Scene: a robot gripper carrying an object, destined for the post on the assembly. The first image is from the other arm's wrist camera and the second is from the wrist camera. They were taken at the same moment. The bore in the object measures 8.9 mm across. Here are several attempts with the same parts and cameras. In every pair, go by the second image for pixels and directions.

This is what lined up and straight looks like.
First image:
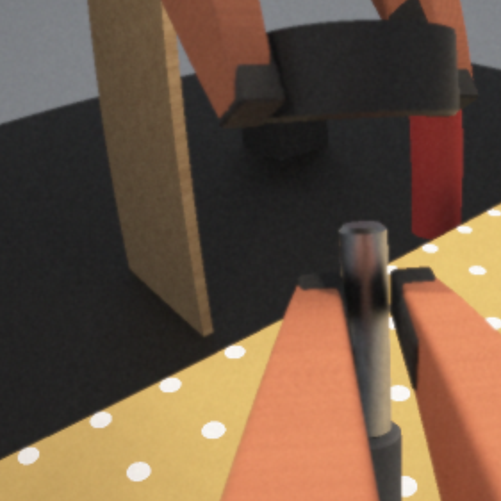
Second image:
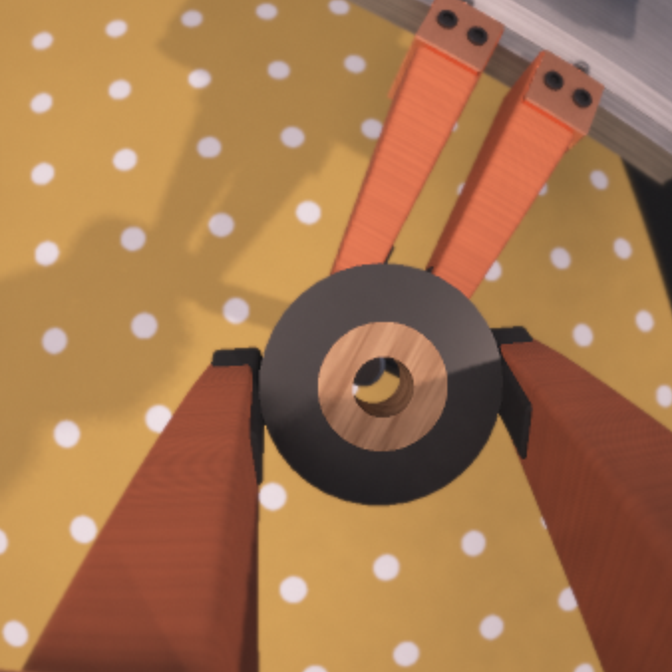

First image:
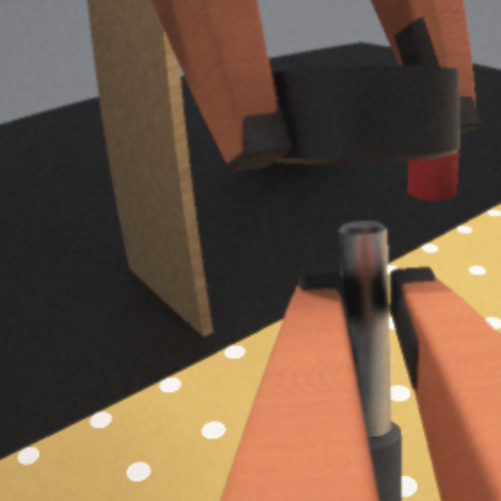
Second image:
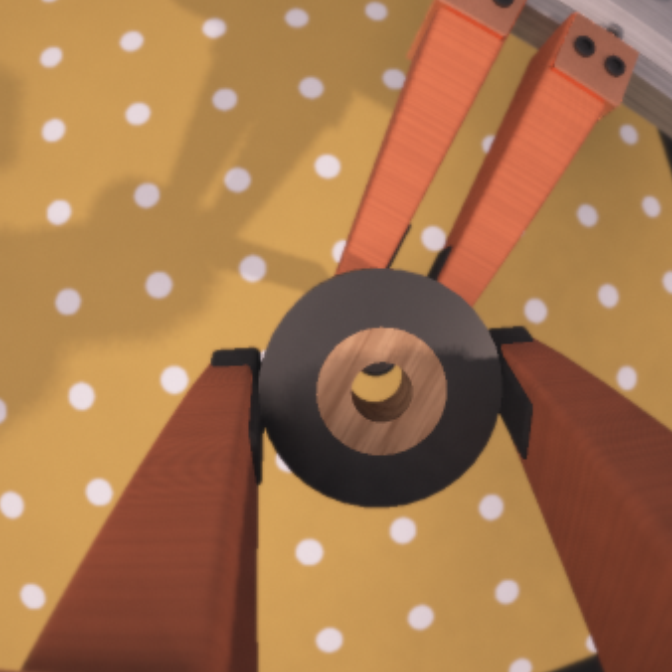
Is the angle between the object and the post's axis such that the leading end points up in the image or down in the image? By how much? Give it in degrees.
down, 2.1 degrees

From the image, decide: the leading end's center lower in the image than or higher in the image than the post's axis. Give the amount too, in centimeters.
lower, 0.12 cm
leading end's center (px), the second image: (374, 375)

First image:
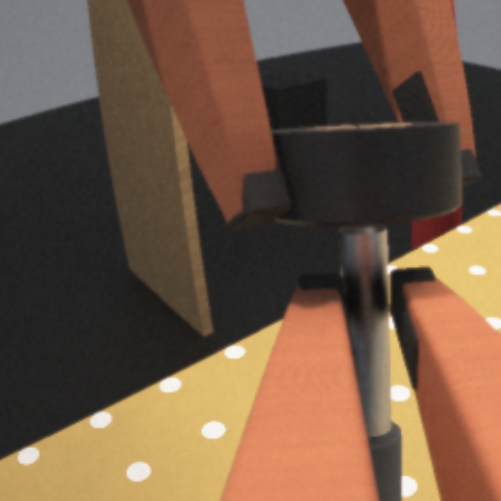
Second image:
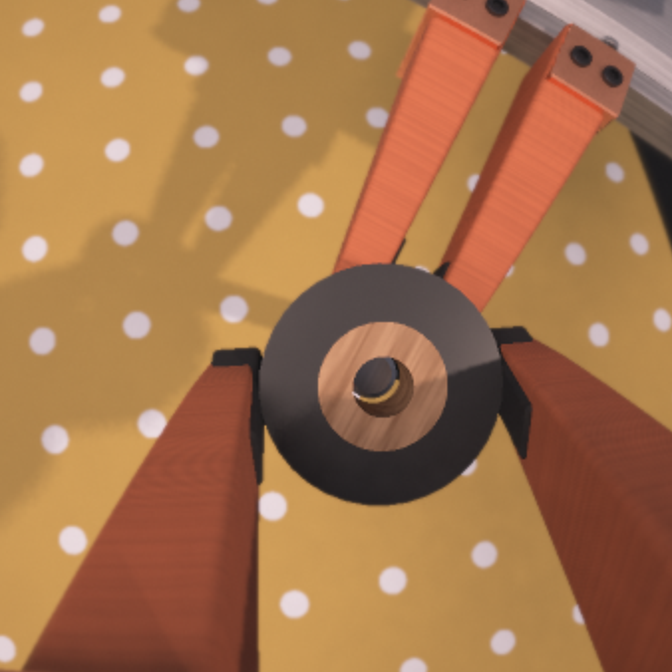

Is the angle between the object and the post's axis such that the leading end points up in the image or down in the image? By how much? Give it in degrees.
down, 0.3 degrees

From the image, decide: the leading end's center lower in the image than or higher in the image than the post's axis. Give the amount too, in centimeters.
0.00 cm
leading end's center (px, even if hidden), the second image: (373, 376)

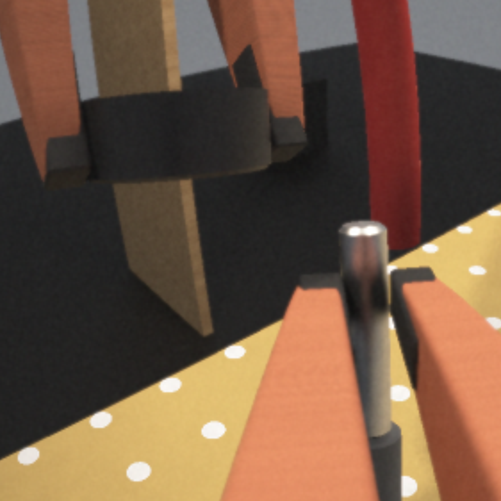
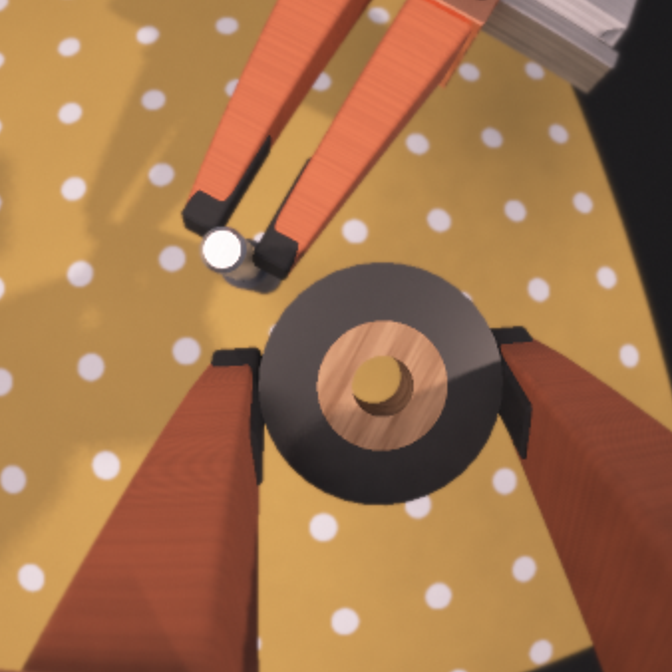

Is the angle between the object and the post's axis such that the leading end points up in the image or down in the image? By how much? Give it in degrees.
down, 0.6 degrees

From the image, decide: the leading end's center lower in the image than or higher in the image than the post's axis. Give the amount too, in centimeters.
lower, 2.17 cm
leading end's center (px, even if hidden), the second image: (373, 376)

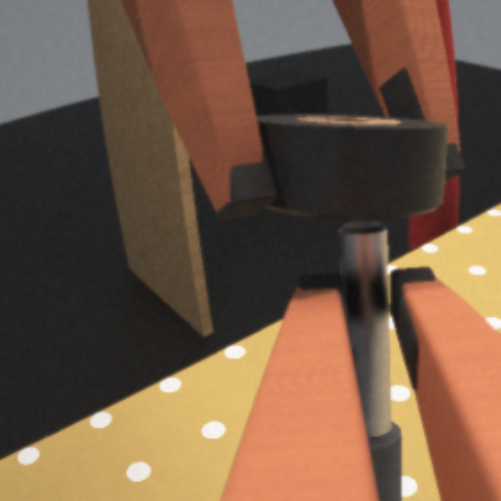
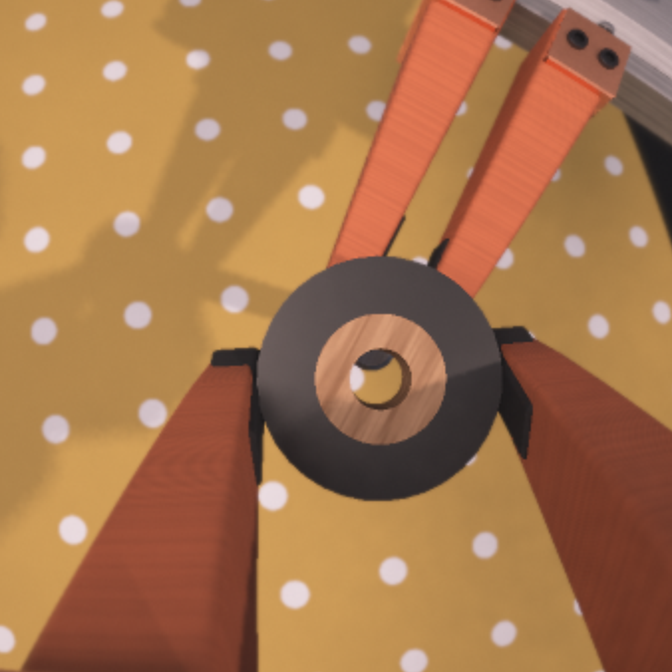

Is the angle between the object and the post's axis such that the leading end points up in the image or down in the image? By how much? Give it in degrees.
down, 5.1 degrees

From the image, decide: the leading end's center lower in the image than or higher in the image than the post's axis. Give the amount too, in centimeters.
lower, 0.47 cm
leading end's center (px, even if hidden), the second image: (375, 376)

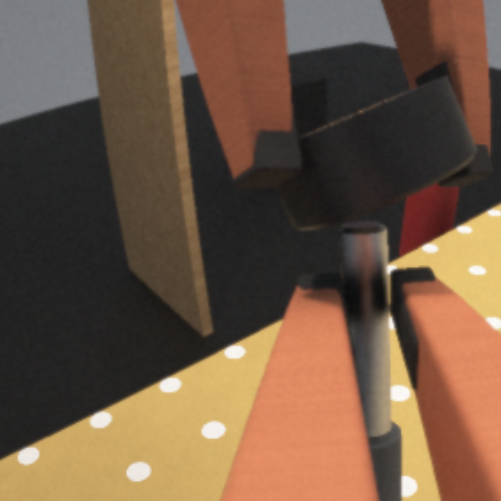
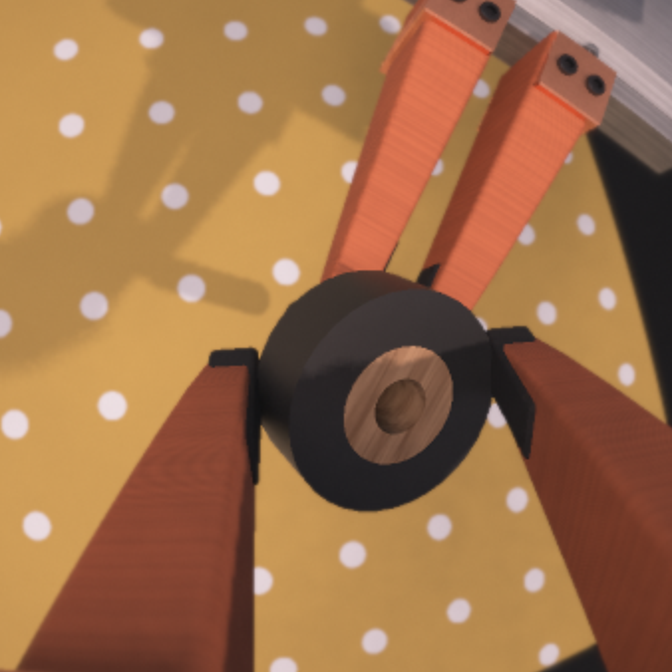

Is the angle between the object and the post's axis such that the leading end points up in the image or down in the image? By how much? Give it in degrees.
up, 10.6 degrees

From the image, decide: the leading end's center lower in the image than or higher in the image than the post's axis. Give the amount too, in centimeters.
higher, 0.17 cm
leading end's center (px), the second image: (355, 374)
